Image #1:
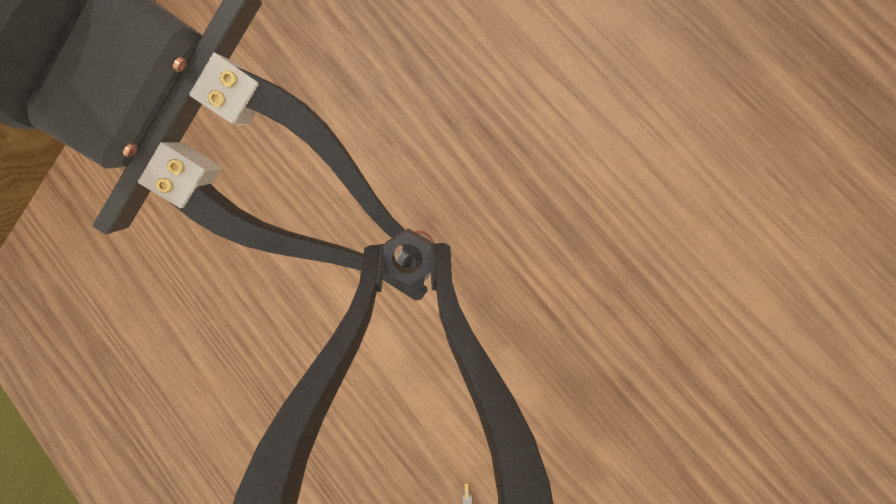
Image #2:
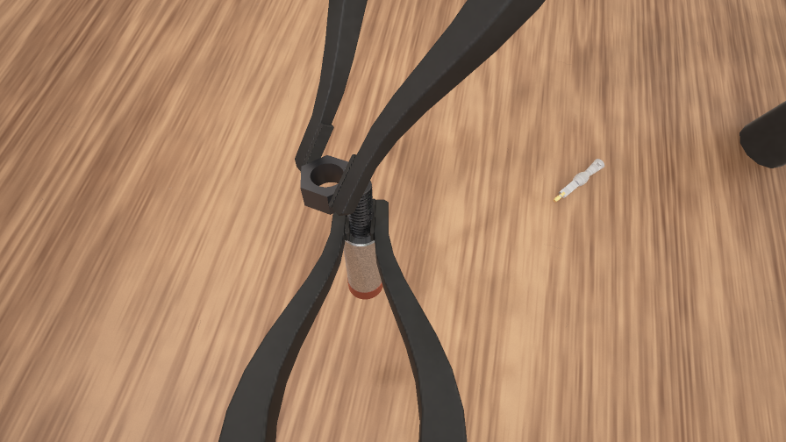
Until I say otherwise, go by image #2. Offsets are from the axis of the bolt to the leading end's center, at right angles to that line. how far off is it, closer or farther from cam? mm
closer, 5.1 mm
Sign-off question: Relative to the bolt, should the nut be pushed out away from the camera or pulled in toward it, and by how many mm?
Out away from the camera, 5.1 mm
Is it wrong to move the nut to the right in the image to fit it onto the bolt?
No
